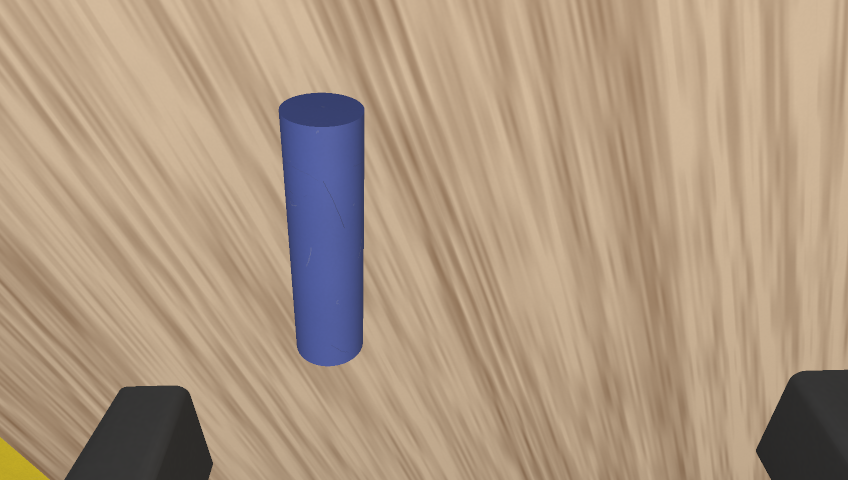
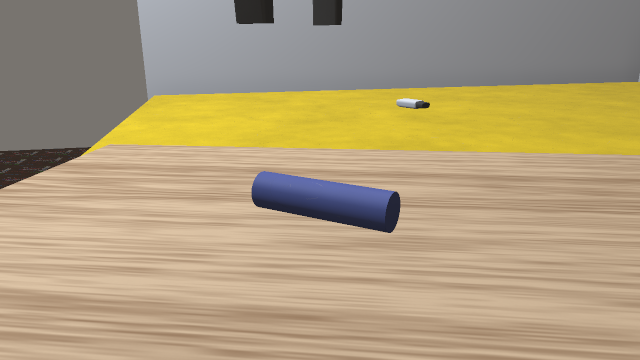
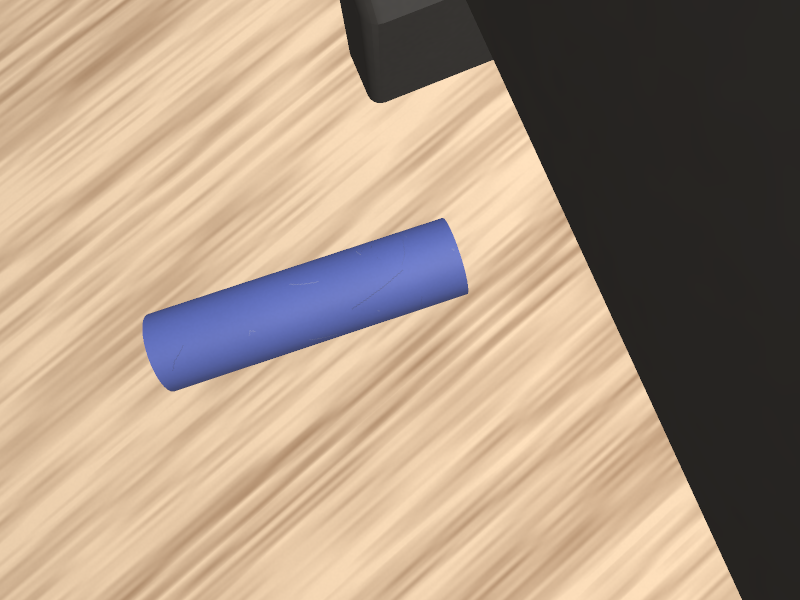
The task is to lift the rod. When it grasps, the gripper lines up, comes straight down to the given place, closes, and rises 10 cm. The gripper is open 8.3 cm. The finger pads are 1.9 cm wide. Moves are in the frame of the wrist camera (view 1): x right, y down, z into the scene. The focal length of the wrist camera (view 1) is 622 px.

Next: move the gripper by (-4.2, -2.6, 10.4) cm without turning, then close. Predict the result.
It's held firmly, and lifts cleanly.

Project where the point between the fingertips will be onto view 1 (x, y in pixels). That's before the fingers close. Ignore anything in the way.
(319, 242)

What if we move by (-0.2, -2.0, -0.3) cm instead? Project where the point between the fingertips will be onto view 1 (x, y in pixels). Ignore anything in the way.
(473, 287)

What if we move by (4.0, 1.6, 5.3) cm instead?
(637, 424)
